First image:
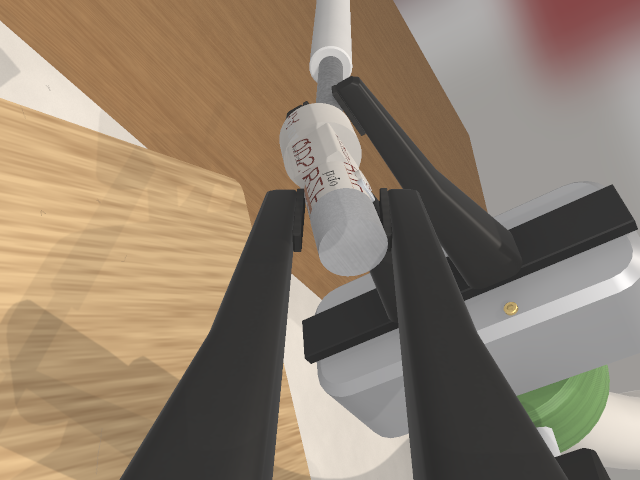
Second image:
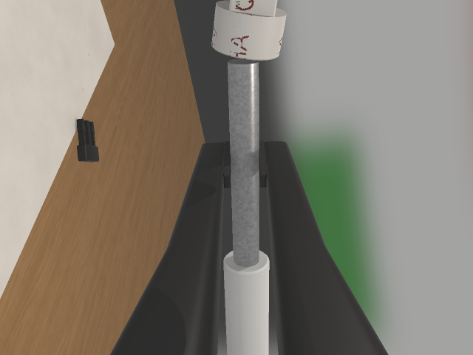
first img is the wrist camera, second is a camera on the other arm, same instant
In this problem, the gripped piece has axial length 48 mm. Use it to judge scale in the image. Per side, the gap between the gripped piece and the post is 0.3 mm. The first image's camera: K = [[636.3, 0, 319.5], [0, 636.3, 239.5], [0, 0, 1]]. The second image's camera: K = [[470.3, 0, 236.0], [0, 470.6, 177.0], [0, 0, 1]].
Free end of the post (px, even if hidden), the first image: [327, 155]
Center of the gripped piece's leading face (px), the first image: [316, 137]
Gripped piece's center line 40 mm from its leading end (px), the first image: [345, 226]
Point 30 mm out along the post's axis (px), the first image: [325, 219]
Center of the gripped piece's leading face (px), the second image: [245, 50]
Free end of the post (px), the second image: [243, 61]
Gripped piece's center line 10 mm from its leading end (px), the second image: [250, 12]
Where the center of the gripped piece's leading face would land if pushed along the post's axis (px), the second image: [245, 56]
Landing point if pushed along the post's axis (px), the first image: [316, 134]
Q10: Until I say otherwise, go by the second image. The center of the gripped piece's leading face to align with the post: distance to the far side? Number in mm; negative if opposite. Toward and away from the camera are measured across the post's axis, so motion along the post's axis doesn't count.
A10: -6.5
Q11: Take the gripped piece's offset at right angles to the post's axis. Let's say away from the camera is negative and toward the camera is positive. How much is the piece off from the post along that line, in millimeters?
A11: -6.5 mm
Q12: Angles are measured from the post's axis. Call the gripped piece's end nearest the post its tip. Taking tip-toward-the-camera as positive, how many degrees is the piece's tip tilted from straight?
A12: -5 degrees
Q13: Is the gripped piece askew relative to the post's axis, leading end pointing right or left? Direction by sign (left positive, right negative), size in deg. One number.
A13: 9
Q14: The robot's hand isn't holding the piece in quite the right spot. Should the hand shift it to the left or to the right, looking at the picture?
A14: It should shift it to the left.
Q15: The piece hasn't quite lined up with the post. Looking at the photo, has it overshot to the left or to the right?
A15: It has overshot to the right.
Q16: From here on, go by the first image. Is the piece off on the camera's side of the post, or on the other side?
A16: the camera's side
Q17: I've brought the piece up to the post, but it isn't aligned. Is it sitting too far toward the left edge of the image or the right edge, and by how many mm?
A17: The left edge, 3.1 mm
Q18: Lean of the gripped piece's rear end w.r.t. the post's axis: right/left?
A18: Right
